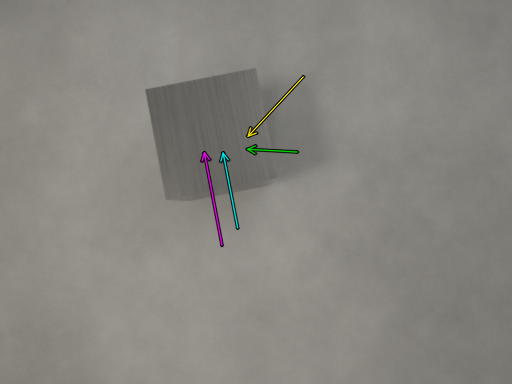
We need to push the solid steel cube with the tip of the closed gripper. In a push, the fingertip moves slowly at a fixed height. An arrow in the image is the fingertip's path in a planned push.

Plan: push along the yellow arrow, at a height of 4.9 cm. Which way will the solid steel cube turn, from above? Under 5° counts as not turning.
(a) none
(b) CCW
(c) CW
c
